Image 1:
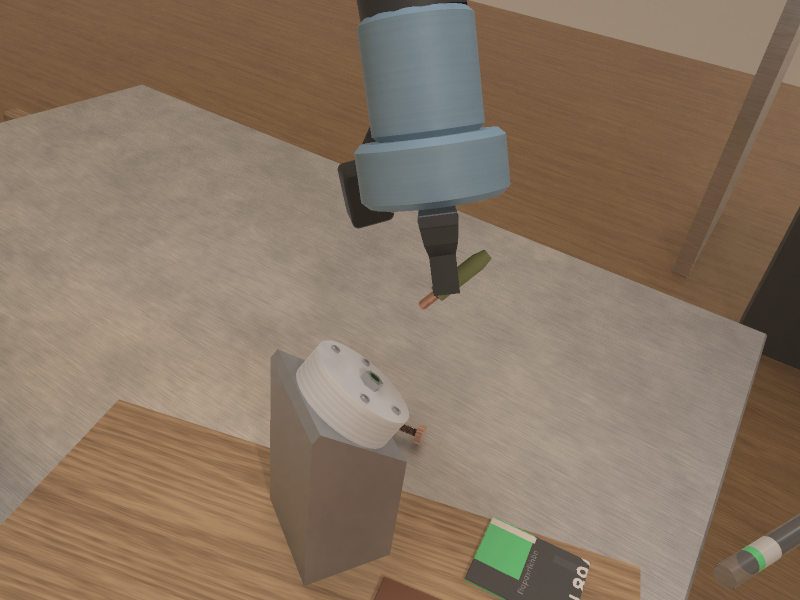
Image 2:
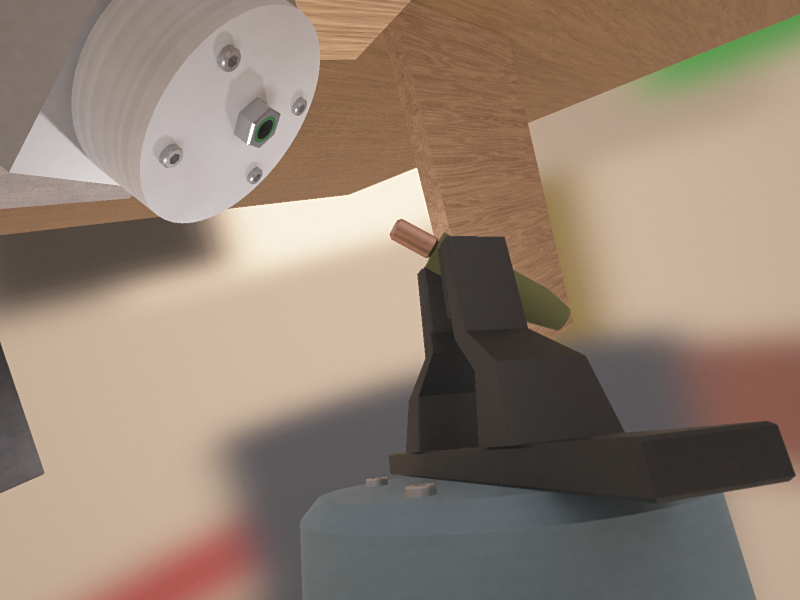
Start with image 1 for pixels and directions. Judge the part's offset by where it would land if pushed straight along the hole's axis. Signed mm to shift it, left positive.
-6.8 mm
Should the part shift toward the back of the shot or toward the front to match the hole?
Toward the front
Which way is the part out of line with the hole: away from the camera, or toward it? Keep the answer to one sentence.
It is out of line away from the camera.
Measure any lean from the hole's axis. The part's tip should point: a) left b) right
b
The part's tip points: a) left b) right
a
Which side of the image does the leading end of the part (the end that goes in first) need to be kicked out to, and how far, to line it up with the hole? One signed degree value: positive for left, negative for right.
-10°
